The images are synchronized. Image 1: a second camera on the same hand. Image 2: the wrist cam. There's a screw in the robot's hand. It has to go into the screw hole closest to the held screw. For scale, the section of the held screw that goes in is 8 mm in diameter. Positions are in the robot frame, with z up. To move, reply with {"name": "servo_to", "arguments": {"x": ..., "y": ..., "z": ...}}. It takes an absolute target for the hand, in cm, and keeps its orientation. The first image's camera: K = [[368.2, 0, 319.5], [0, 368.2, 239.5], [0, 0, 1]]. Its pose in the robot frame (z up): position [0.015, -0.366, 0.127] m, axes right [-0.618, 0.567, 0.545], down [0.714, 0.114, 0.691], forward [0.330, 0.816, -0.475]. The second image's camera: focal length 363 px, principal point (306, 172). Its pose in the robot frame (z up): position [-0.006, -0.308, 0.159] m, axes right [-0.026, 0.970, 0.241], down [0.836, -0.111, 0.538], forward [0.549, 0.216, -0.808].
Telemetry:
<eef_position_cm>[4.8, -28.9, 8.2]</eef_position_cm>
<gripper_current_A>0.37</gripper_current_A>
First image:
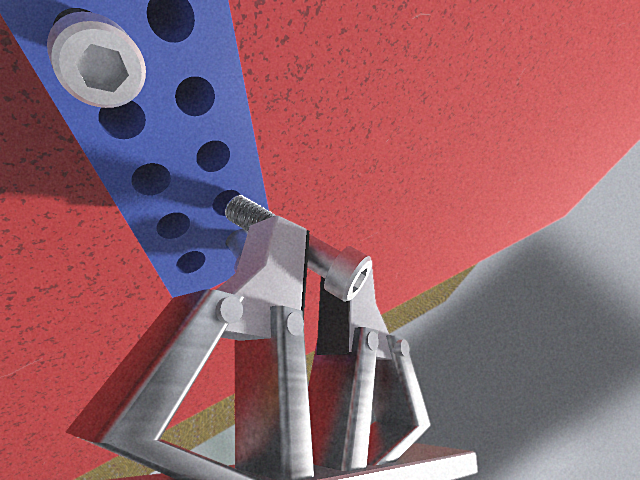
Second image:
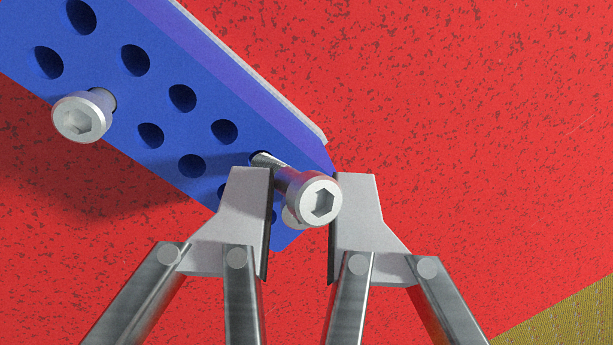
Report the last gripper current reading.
0.37 A
